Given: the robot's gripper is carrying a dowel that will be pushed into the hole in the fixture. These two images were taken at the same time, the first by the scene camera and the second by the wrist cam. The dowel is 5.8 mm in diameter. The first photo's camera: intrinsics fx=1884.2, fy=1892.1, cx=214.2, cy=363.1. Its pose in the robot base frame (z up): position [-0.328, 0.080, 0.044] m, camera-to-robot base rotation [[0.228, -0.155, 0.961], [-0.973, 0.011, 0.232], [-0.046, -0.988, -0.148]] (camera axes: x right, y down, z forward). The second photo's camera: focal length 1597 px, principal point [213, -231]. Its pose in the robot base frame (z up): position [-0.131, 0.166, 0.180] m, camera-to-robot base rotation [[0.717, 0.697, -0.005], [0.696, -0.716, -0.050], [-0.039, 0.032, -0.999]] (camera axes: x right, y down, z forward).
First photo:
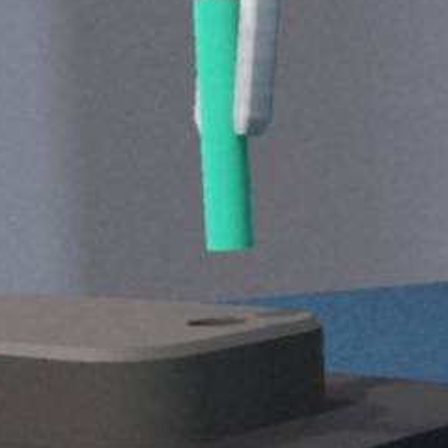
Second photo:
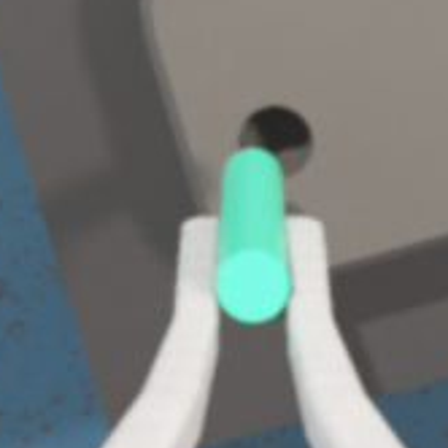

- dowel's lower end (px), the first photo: [230, 248]
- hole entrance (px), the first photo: [217, 322]
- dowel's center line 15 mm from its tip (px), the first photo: [223, 125]
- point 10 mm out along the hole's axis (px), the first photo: [213, 242]
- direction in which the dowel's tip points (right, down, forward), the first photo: [0.06, 0.99, 0.14]
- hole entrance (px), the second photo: [275, 142]
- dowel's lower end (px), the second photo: [252, 177]
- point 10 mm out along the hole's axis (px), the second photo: [275, 169]
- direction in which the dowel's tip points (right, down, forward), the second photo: [0.02, -0.03, 1.00]
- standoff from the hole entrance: 9 mm
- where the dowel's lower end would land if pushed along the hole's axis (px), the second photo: [253, 152]
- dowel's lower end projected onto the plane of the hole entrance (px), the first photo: [233, 322]
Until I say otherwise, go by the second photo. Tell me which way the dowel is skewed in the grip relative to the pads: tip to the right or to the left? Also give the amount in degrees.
0°
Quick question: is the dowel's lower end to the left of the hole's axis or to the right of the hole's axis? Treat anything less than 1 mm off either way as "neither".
left
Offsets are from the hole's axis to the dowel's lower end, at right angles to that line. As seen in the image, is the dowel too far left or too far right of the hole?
Too far left
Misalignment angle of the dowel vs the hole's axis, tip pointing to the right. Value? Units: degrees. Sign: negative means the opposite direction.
-1
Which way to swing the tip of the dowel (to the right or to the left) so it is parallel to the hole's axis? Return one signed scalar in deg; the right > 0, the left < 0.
1
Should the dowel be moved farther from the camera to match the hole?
No
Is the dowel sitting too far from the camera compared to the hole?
Yes
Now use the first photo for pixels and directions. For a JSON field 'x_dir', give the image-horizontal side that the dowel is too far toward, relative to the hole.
right
